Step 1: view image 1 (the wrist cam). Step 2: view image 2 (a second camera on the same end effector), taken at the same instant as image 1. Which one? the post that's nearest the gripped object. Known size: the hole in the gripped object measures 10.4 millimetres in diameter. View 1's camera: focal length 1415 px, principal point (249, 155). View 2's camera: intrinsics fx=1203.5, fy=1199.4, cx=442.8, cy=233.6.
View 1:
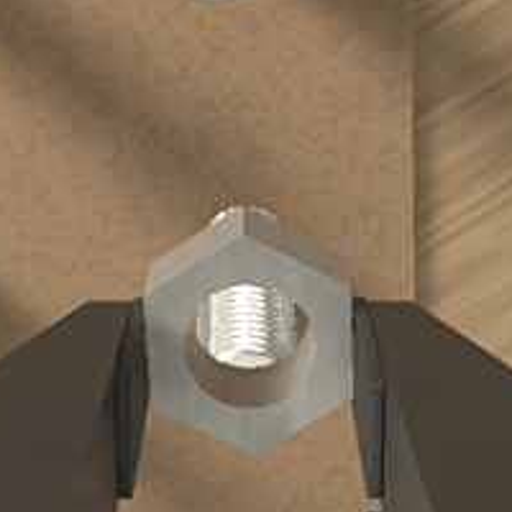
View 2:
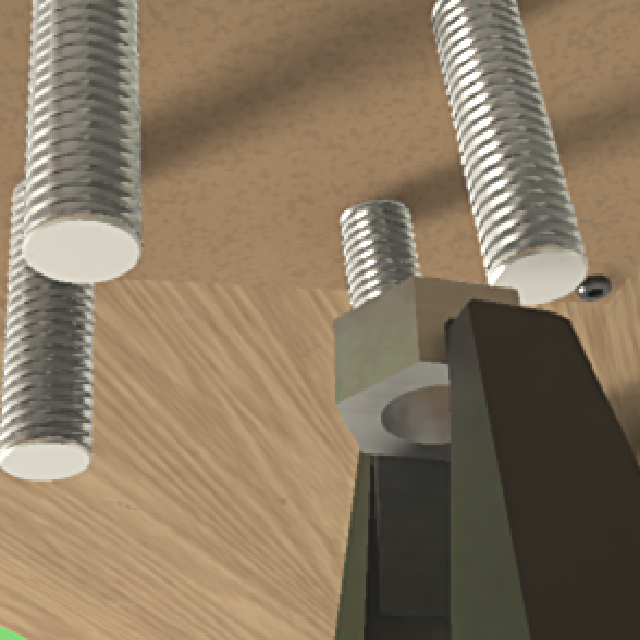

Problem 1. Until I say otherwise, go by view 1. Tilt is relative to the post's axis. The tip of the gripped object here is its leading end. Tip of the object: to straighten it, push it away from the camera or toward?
Toward

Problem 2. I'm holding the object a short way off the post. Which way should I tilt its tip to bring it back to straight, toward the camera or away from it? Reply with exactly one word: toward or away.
toward

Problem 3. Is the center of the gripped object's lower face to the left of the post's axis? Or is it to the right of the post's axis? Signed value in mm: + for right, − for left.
0.3

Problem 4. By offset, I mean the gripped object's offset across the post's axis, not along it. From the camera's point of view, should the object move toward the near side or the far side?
Toward the far side.

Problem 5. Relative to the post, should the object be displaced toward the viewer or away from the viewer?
Away from the viewer
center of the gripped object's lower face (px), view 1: (249, 309)
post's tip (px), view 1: (246, 398)
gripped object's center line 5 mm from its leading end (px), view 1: (249, 331)
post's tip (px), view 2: (539, 279)
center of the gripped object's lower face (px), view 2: (435, 329)
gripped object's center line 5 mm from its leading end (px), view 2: (439, 379)
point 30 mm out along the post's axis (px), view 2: (614, 584)
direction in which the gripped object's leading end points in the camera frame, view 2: [-0.07, -0.80, 0.60]
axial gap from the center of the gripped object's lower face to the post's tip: 6.7 mm
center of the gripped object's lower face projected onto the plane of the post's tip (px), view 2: (423, 267)
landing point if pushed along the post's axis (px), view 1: (249, 277)
